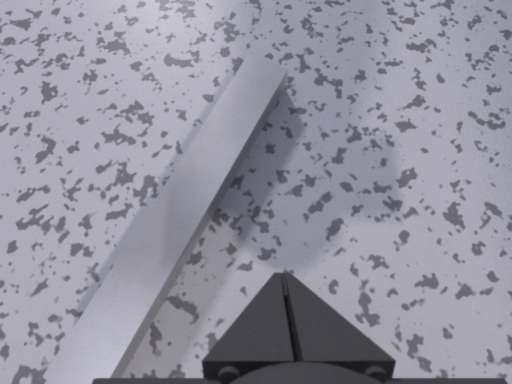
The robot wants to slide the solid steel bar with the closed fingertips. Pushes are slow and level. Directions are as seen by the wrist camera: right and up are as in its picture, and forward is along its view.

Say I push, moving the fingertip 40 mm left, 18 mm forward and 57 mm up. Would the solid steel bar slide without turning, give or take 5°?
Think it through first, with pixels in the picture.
The push goes from [281, 282] to [197, 157].
In the picture, it goes mostly up.
The center of mass is at [188, 203].
The push's line passes right of the center of mass.
Pushing up, right of the center of mass, turns it counterclockwise.
Answer: No.

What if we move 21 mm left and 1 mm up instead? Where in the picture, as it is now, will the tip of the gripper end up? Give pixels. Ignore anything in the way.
[233, 280]

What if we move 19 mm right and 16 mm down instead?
[325, 320]

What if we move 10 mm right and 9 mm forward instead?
[301, 276]
